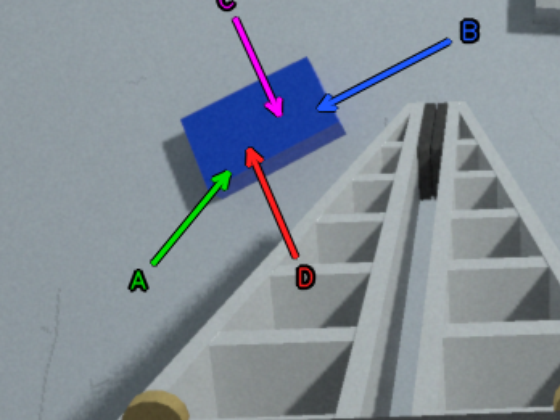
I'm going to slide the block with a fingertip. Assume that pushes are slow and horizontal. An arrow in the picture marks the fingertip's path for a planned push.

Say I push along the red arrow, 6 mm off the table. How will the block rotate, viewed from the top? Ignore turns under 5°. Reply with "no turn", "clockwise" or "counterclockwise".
clockwise
